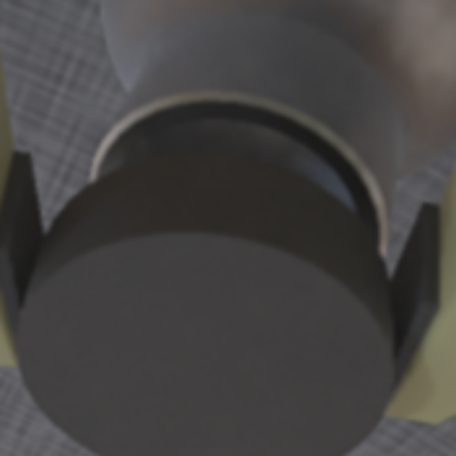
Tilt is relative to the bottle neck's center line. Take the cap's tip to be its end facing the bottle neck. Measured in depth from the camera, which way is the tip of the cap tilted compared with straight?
Away from the camera

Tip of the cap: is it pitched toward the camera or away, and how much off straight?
Away, 2°

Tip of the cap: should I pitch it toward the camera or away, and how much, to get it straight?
Toward, 2°

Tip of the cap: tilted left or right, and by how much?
Left by 8°

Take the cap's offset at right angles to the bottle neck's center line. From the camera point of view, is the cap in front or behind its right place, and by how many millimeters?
Behind, 1.2 mm
